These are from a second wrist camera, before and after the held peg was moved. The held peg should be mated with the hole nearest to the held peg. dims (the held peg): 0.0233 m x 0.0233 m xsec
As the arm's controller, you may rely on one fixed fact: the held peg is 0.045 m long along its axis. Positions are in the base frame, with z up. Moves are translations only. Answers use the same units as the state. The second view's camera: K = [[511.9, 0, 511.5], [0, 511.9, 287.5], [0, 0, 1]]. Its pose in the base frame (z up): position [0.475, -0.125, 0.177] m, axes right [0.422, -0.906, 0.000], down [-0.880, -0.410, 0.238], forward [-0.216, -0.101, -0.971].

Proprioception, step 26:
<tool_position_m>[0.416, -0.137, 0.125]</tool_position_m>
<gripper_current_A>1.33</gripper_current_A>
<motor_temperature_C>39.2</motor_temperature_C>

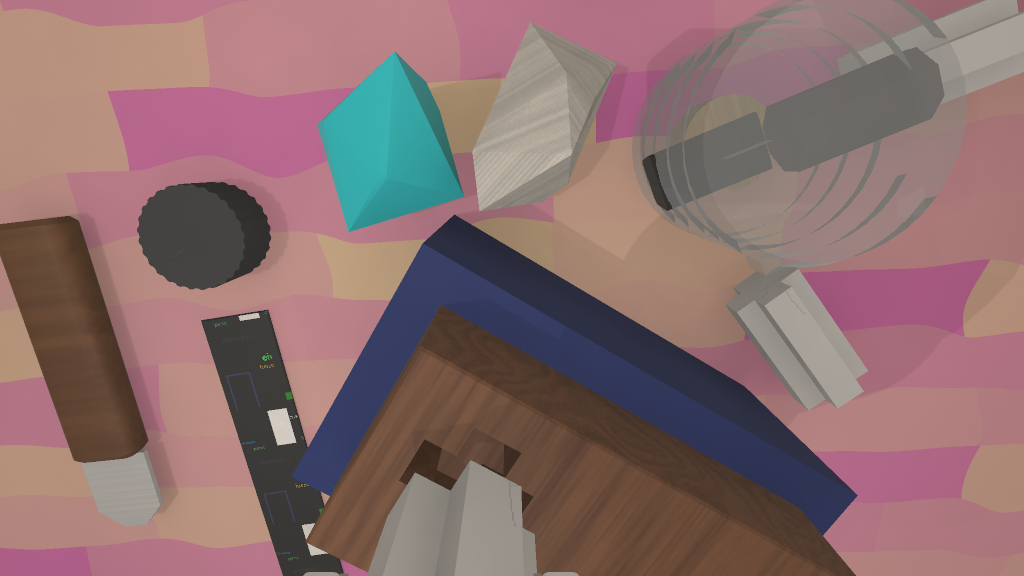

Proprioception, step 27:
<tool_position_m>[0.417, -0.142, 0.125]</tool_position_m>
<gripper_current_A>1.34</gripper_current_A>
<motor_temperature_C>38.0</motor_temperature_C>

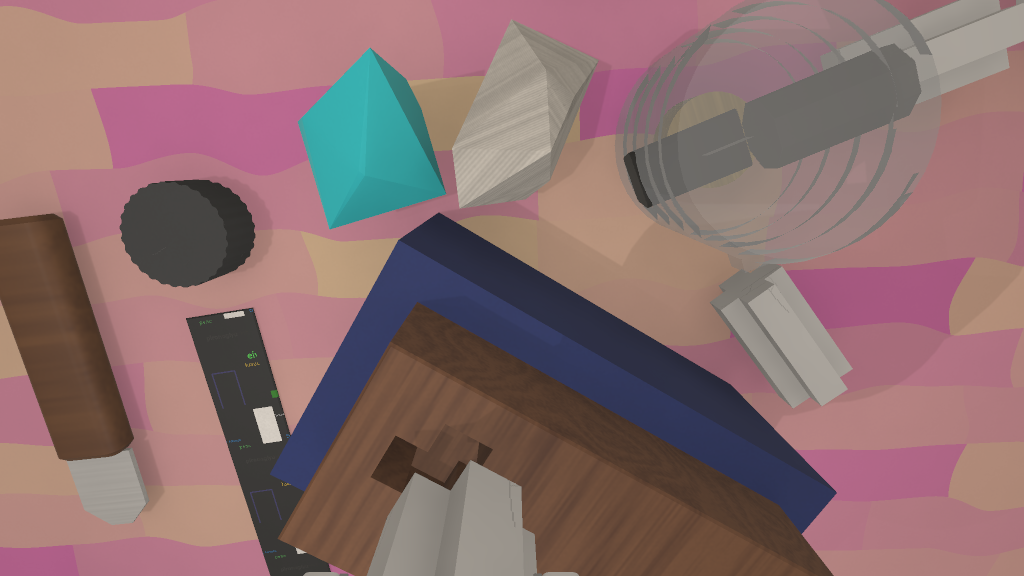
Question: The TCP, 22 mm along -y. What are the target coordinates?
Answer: [0.417, -0.164, 0.125]
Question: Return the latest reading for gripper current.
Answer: 1.34 A
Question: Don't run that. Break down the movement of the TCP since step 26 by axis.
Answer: [0.001, -0.005, 0.000]
